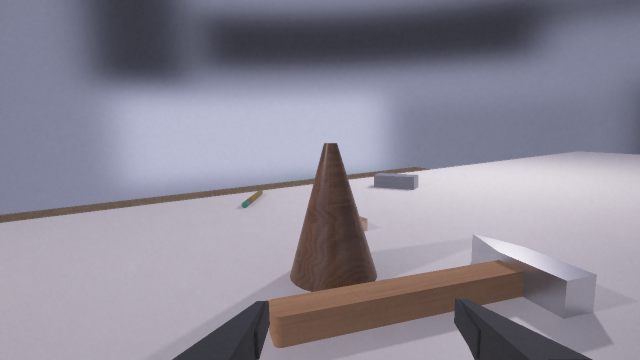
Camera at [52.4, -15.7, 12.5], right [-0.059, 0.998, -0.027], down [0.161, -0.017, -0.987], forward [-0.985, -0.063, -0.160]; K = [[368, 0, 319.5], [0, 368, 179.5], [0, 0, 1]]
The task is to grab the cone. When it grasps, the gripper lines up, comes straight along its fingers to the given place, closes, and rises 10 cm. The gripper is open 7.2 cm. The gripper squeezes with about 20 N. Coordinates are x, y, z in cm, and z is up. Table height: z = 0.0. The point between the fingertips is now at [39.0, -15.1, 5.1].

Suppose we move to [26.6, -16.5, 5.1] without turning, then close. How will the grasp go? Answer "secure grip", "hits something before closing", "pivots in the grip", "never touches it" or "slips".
never touches it
